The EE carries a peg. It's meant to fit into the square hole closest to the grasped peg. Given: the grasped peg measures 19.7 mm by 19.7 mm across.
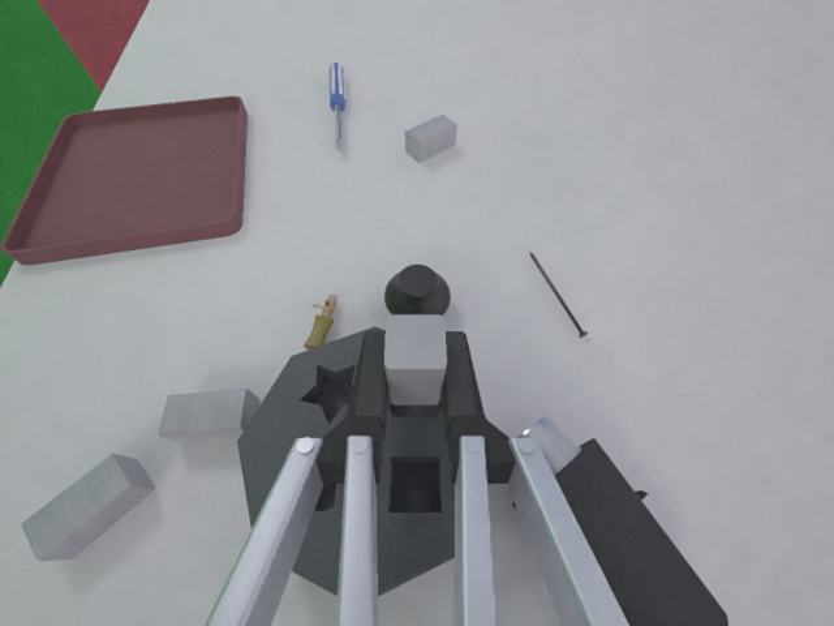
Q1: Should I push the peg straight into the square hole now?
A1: Yes. It's lined up and straight, so slide it straight in.
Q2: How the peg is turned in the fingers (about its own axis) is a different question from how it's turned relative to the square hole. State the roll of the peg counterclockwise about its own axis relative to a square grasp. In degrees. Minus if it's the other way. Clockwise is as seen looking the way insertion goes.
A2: 0
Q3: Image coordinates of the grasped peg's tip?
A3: (415, 381)
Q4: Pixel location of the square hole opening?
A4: (414, 390)
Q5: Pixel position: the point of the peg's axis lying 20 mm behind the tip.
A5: (415, 361)
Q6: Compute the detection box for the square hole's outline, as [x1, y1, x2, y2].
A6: [388, 366, 441, 415]
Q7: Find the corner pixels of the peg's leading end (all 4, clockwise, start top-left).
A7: (391, 359), (438, 359), (439, 405), (390, 405)
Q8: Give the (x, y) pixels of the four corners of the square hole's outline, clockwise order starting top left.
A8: (389, 366), (439, 366), (441, 415), (388, 415)
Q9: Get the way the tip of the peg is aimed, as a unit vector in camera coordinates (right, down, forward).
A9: [0.00, 0.52, 0.86]
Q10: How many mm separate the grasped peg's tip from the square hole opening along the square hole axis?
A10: 10.7 mm
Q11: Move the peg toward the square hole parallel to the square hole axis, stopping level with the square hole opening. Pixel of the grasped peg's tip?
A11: (414, 390)
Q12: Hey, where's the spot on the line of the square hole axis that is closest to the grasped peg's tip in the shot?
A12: (415, 381)
